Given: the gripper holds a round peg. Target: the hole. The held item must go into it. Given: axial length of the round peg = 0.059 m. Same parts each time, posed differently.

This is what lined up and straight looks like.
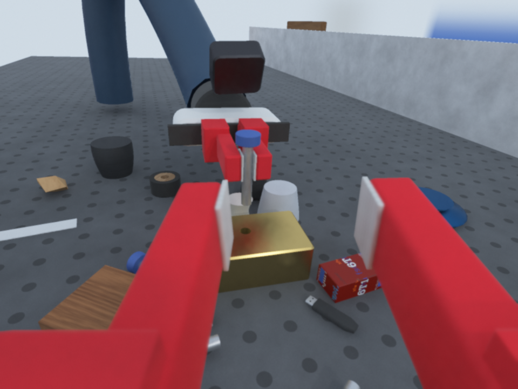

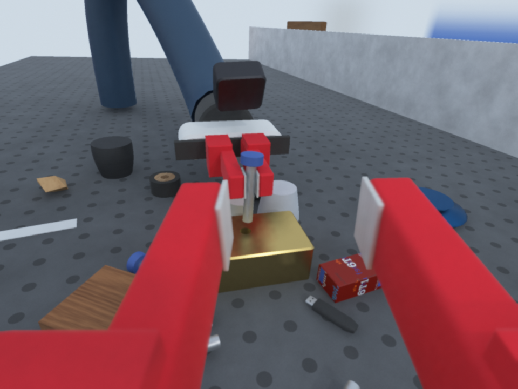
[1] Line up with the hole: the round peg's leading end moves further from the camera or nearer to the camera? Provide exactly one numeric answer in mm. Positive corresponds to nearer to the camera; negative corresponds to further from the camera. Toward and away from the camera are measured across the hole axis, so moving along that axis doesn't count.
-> 5
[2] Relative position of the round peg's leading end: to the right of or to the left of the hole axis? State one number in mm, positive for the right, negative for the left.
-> 1
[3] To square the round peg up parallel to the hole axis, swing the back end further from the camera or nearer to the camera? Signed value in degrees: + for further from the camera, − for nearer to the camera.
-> -6
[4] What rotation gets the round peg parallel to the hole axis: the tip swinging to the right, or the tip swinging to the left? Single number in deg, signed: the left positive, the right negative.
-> -2
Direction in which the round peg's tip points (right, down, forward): [-0.08, 0.92, 0.38]
